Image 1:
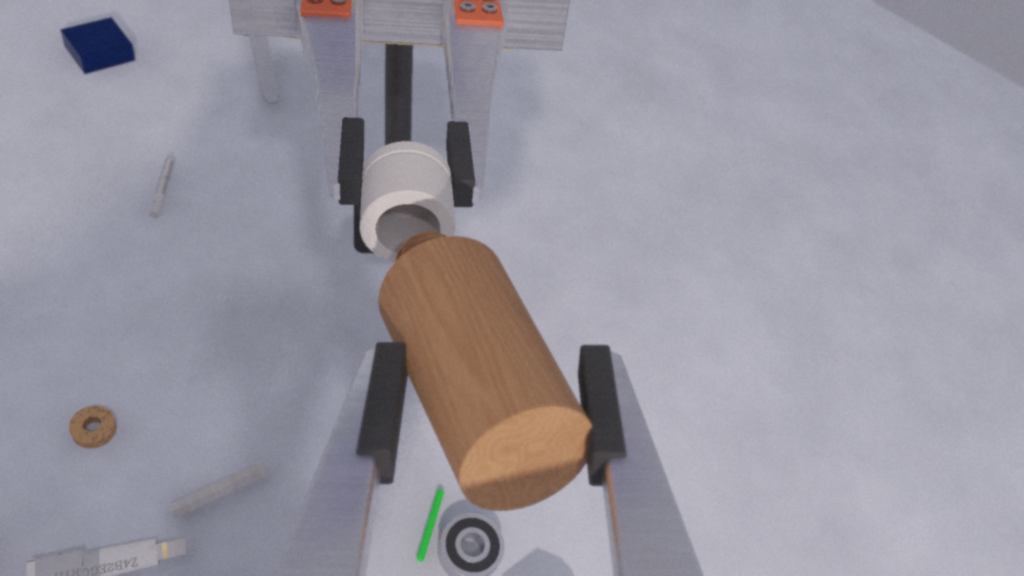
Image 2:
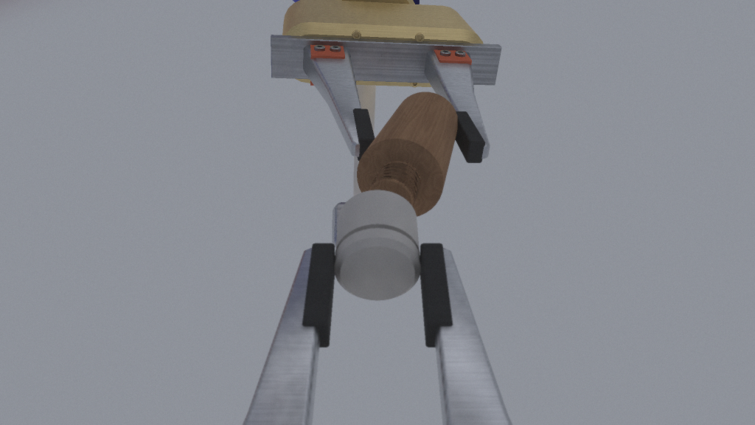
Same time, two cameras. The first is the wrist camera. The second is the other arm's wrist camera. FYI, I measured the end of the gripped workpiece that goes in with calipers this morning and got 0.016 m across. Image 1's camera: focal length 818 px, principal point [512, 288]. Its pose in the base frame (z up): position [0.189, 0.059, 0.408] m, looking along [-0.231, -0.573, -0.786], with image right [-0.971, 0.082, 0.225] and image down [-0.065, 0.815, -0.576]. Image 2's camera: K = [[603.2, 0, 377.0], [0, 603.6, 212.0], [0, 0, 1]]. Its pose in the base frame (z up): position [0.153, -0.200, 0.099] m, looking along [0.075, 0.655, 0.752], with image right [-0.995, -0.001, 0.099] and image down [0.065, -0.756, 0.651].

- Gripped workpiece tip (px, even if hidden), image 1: [424, 256]
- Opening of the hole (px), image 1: [408, 229]
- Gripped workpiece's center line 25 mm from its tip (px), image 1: [454, 315]
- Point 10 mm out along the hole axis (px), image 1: [408, 255]
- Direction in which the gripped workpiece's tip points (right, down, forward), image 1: [-0.35, -0.57, 0.74]
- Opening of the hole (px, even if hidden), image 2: [377, 221]
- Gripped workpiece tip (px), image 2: [389, 200]
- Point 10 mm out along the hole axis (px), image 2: [377, 201]
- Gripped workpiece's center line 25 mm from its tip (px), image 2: [404, 168]
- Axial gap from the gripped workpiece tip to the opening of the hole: 10.7 mm
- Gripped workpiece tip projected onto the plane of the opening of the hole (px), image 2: [390, 221]
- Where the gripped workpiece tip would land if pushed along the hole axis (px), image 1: [423, 229]
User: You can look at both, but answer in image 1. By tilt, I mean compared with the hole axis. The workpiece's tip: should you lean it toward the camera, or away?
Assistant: toward
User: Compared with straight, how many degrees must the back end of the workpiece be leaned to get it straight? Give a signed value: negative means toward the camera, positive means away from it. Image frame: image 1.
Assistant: +7.2°
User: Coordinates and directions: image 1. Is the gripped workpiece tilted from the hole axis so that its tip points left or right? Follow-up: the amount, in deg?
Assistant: 14.2° left
